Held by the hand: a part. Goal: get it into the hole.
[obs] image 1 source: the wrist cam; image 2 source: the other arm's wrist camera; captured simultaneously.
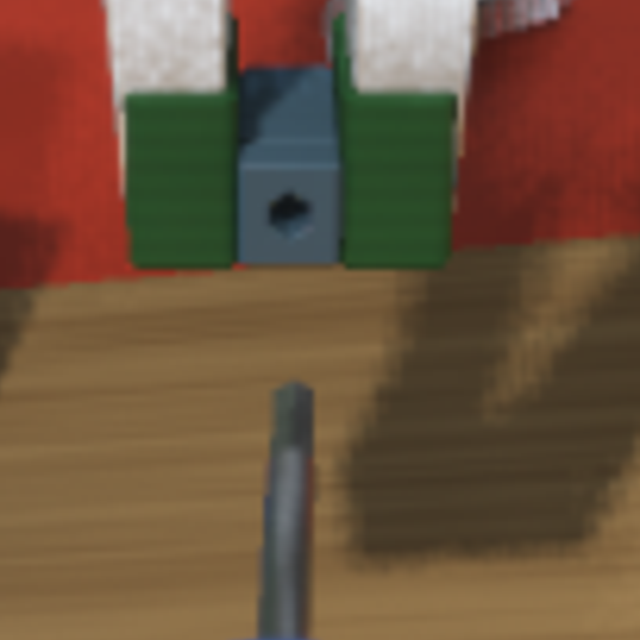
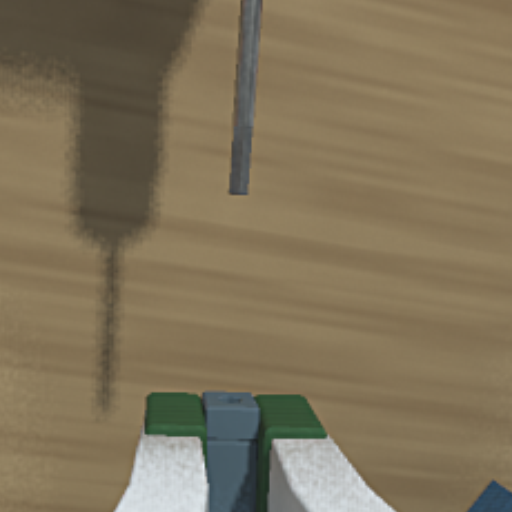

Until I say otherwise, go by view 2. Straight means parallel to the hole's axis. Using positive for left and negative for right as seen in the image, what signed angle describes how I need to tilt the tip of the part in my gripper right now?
-2°
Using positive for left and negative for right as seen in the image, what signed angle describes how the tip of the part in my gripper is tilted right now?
2°
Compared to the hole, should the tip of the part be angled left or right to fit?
Right.
